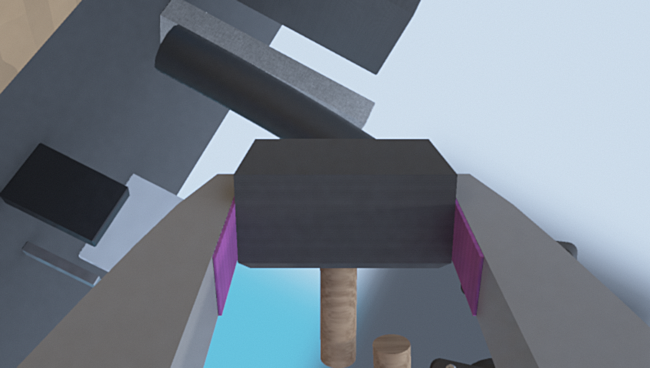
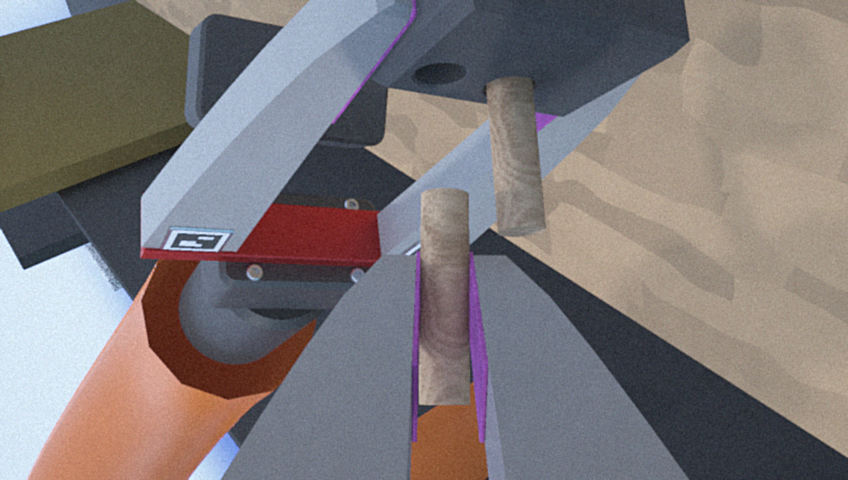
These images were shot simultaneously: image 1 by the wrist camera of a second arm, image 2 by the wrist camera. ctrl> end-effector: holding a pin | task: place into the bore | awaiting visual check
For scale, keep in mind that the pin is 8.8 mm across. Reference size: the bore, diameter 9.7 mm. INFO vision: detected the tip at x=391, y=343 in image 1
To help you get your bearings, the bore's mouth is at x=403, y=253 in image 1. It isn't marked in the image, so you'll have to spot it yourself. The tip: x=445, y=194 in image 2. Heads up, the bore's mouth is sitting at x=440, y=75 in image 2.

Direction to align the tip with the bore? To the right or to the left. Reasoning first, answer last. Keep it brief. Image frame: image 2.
Tip at x=445, y=194, bore at x=440, y=75
Gap along the axis ≈ 20.5 mm
Pushed straight in, it lands at x=438, y=90
Its miss has a component of 3.2 px to the left
Scale that way ≈ 5.4 px/mm
Offset = 3.2 / 5.4 = 0.6 mm
Answer: right

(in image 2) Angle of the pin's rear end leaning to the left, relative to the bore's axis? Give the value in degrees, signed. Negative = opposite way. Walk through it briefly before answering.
Tip at x=445, y=194
30 mm back along its center line: x=444, y=360
If it were straight, that would be at x=455, y=359
The difference has a component of 11.1 px to the left
At about 5.72 px/mm, that's 11.1 / 5.72 = 1.9 mm
Its rear end leans asin(1.9 / 30) = 4° that way, so its tip points to the right
Answer: 4

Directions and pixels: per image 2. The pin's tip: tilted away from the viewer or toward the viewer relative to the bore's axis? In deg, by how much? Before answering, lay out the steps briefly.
If it were straight, the pin would be seen about 74° from end-on
It's seen about 74° from end-on
Its rear end leans 74 - 74 = 0°
Answer: 0°

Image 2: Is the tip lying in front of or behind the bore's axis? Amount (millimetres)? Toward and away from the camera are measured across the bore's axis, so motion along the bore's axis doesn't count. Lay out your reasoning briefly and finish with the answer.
Image 2: tip at x=445, y=194, bore at x=440, y=75
Image 1: tip at x=391, y=343, bore at x=403, y=253
Let g be the gap along the axis, d the offset away from image 2's camera, and s the offset to the right in image 2
s ≈ -0.6 mm
In image 2 it looks 21.3 mm out along the axis: 0.91 g + 0.42 d = 21.3
In image 1 it looks -1.9 mm across the axis (right is positive): -0.39 d - 0.92 s = -1.9
Solving: g = 20.5 mm, d = 6.3 mm
Answer: behind, 6.3 mm

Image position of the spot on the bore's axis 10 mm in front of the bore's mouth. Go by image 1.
x=401, y=291

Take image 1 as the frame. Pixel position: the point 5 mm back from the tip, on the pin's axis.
x=392, y=362

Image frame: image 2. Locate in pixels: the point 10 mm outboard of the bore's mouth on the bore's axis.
x=444, y=128

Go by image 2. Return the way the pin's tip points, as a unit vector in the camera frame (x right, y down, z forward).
[0.01, -0.98, 0.21]

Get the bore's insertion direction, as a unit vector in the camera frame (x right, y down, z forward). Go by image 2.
[-0.06, -0.98, 0.21]

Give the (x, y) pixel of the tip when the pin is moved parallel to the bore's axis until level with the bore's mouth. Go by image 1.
x=394, y=263
